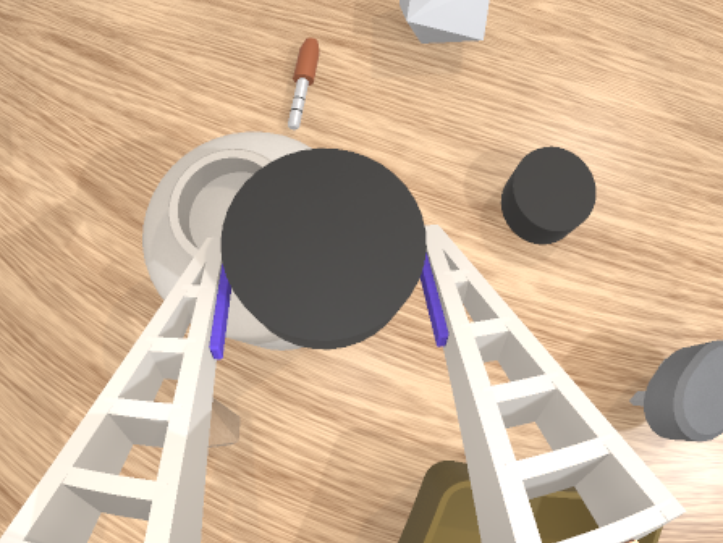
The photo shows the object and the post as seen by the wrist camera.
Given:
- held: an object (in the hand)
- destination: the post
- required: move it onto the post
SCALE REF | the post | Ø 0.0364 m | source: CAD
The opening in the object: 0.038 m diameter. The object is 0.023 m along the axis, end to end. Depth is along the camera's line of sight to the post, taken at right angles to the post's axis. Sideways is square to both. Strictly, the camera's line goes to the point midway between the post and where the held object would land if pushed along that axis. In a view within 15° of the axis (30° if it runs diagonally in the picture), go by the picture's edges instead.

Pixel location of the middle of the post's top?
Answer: (228, 205)
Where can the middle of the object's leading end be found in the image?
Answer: (324, 265)
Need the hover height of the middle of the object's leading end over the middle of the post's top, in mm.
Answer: 5.4 mm
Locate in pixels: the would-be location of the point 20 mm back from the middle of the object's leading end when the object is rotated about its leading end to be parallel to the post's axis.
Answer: (318, 245)
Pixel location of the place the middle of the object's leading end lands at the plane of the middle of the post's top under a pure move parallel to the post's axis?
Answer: (326, 269)
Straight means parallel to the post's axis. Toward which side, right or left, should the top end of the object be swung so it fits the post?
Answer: left
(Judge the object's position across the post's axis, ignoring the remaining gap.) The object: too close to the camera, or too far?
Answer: Too close
